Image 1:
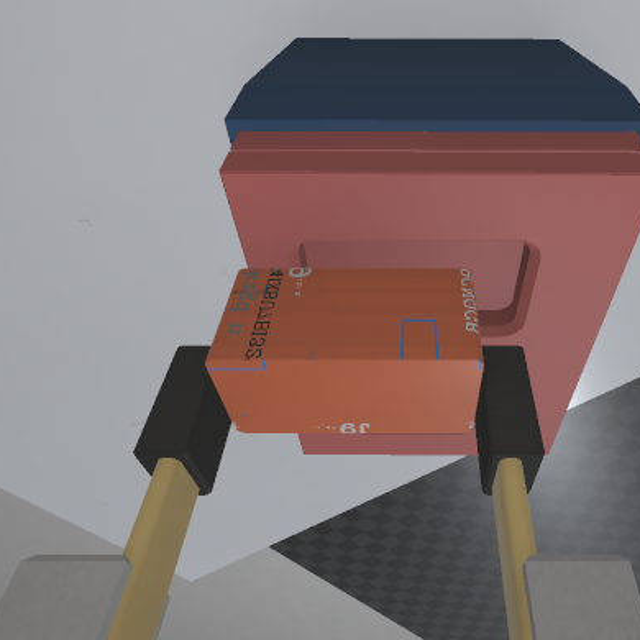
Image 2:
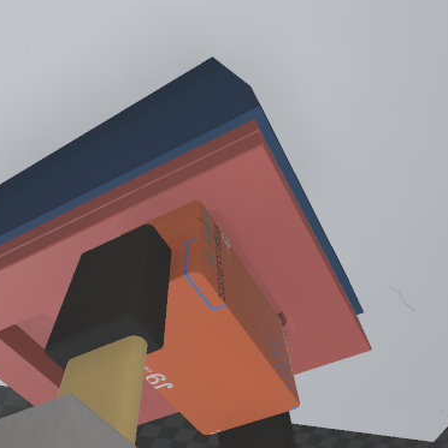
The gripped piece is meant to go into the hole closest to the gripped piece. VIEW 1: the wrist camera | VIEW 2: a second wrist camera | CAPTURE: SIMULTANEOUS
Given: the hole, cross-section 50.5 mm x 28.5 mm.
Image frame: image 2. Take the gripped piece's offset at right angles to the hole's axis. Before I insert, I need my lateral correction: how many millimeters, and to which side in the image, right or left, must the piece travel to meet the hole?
2.8 mm, right
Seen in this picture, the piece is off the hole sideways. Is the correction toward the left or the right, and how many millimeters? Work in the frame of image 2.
Toward the right, 2.8 mm
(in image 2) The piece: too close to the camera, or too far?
Too close
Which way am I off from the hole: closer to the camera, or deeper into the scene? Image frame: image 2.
Closer to the camera.
